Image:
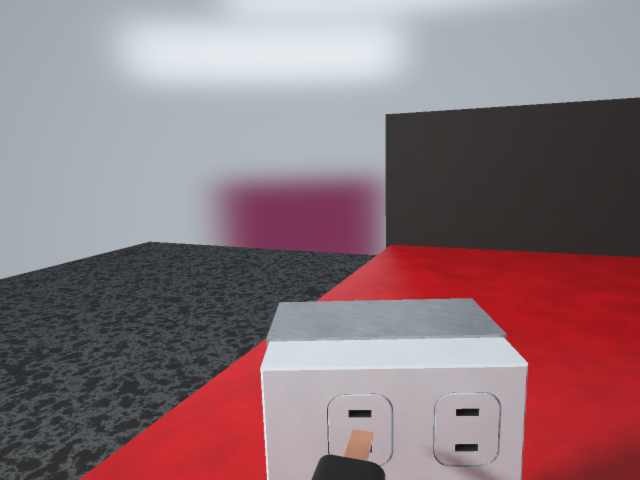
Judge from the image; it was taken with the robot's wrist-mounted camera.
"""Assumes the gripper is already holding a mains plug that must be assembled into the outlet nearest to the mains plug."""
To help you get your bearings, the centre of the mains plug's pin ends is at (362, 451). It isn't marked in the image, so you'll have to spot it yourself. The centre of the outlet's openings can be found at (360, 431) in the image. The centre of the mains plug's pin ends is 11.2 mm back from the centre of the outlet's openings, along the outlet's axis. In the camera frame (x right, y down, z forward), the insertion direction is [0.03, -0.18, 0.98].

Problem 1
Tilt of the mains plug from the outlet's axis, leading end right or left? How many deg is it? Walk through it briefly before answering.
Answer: Leading end at (362, 451)
10 mm back along its center line: (356, 473)
If it were straight, that would be at (364, 473)
The difference has a component of 8.0 px left
At about 3.55 px/mm, that's 8.0 / 3.55 = 2.3 mm
Its rear end leans asin(2.3 / 10) = 13° that way, so its leading end points right
=> 13° right

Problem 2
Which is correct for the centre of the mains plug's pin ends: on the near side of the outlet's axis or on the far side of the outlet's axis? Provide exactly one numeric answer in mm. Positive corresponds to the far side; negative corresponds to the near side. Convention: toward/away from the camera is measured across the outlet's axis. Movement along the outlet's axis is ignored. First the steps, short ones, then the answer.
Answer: Leading end at (362, 451), outlet at (360, 431)
Gap along the axis ≈ 11.2 mm
Pushed straight in, it lands at (360, 429)
Its miss has a component of 2.4 px to the near side
Scale that way ≈ 2.77 px/mm
Offset = 2.4 / 2.77 = 0.9 mm
=> -0.9

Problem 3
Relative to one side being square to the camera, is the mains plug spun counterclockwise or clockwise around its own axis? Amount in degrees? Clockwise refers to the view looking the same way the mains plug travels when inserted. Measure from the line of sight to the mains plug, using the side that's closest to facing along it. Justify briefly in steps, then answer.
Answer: Across its leading end, its midline runs from (352, 449) to (372, 452)
Square to the camera, that would run from (352, 447) to (372, 454)
So it's rolled about 11° counterclockwise
=> 11° counterclockwise
